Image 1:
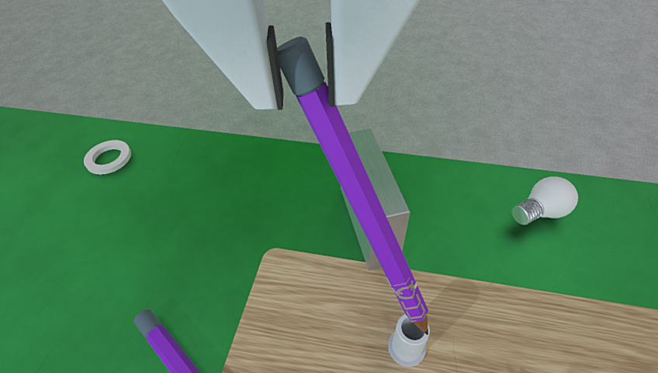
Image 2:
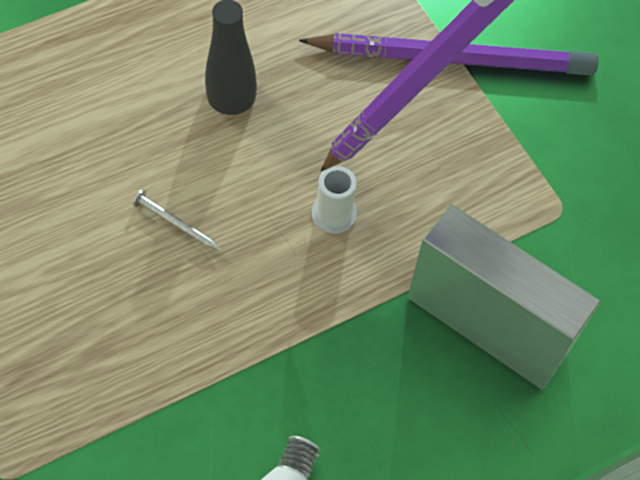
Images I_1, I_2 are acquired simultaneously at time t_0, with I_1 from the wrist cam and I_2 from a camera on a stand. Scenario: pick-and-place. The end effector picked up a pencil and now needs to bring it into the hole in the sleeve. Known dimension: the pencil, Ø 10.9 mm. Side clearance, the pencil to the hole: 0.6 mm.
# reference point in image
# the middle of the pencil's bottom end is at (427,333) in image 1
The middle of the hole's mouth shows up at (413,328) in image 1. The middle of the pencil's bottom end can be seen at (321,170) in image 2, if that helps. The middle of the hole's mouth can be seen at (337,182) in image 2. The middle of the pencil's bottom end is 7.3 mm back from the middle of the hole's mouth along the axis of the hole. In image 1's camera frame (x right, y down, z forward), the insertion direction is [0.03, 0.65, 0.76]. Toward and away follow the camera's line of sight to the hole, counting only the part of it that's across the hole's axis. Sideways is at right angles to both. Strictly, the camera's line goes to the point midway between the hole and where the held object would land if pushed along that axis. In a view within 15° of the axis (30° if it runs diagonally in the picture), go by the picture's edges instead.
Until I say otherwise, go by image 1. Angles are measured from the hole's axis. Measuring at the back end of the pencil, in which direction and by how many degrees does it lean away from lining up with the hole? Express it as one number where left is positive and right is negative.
+26.7°
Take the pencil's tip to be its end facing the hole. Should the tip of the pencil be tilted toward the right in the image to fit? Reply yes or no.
no
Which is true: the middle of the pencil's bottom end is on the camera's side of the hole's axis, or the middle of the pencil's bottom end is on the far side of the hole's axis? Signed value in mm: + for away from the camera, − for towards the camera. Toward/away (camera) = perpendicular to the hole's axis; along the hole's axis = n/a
-2.6
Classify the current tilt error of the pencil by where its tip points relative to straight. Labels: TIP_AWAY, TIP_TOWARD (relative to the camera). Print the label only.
TIP_TOWARD
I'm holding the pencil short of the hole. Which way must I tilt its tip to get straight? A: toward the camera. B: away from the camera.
B
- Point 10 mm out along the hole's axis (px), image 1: (415,320)
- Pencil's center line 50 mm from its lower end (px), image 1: (393,263)
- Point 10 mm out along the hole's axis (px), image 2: (339,170)
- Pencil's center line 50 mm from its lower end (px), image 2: (383,109)
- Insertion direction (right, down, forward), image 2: [-0.04, 0.46, 0.88]
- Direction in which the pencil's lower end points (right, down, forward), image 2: [-0.49, 0.44, 0.75]
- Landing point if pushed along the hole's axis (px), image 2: (320,179)
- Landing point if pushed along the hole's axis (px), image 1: (424,339)
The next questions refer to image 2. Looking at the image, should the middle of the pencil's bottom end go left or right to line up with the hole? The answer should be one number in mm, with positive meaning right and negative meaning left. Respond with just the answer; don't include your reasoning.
7.4
